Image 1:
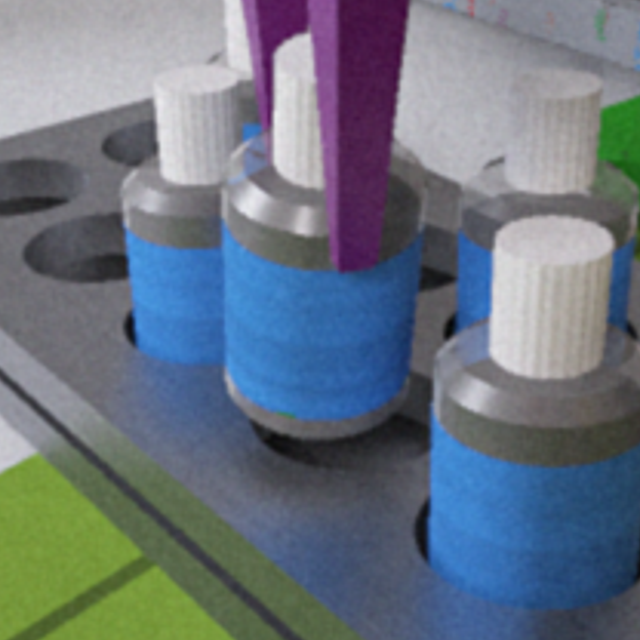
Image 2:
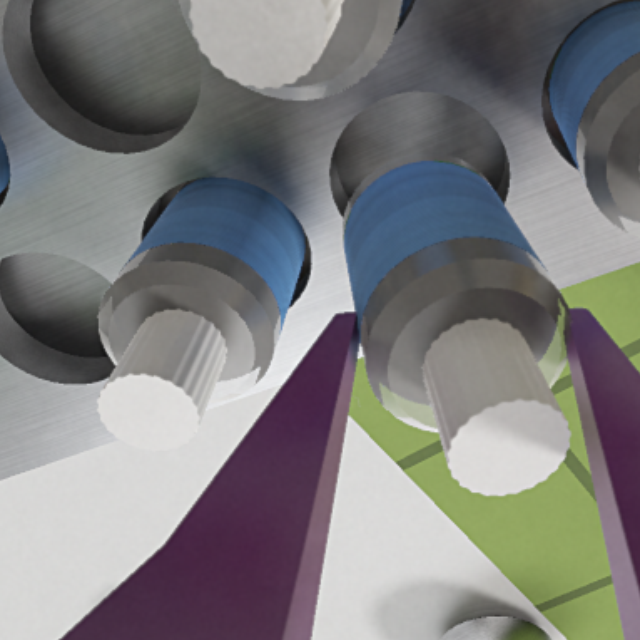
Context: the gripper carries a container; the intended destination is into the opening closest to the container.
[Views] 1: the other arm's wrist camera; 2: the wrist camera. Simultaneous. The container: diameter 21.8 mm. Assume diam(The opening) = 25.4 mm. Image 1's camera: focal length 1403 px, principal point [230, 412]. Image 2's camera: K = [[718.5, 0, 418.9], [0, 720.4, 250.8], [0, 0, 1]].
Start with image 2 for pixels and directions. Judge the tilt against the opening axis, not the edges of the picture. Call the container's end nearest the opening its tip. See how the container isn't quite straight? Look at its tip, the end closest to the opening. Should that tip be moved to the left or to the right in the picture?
Right
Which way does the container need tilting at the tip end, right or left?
Right
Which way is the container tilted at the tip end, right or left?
Left
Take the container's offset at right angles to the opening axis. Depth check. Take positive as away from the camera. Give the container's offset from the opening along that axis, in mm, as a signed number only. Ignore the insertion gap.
+4.4
